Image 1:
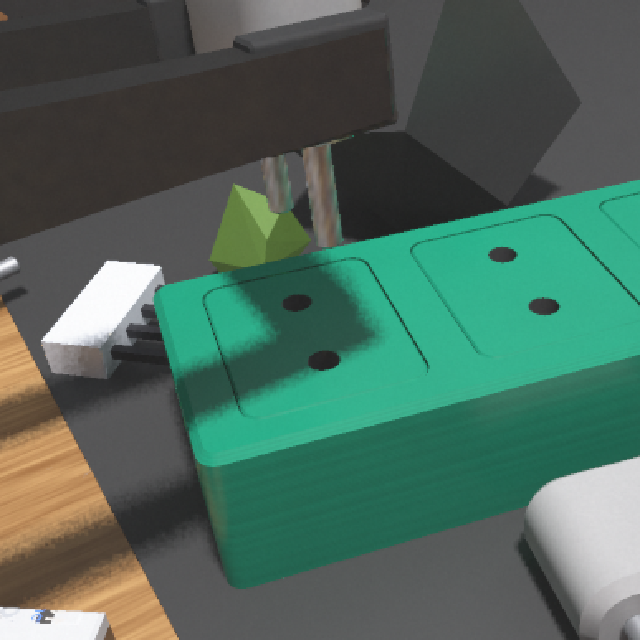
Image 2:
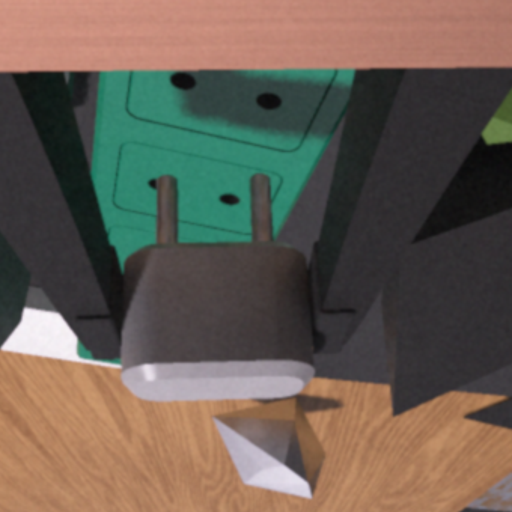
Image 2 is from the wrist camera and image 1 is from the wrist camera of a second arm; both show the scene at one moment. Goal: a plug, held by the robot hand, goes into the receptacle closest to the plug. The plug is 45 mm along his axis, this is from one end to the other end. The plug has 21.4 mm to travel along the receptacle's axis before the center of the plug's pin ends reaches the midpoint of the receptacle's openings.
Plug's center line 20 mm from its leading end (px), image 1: (286, 109)
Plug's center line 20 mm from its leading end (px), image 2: (215, 265)
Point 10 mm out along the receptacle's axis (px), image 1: (303, 284)
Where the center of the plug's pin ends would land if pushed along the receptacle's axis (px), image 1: (317, 328)
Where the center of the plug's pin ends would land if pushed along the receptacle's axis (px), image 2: (224, 95)
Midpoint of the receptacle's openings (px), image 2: (226, 91)
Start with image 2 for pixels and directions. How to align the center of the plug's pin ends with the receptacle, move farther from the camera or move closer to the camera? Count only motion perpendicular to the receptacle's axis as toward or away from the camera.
Closer
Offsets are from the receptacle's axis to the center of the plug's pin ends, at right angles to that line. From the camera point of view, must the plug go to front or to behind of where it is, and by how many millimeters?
To front, 1.5 mm
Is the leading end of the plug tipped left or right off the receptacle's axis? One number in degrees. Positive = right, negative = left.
-8
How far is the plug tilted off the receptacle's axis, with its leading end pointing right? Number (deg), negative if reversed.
-8
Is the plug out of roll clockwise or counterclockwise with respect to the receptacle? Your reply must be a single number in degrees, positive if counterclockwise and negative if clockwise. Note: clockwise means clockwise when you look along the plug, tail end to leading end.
11
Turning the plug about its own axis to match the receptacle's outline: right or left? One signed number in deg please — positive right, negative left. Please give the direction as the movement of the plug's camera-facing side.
11
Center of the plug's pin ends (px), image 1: (304, 226)
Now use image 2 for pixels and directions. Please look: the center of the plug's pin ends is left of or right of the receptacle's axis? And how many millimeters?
0.2 mm left
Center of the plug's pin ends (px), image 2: (213, 178)
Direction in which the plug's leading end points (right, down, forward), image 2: [-0.04, -0.93, 0.38]
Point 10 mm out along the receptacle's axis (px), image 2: (221, 129)
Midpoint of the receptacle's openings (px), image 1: (309, 330)
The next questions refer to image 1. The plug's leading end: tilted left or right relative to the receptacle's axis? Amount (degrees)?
1° right
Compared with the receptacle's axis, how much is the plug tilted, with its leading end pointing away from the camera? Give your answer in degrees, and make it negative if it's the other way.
-8
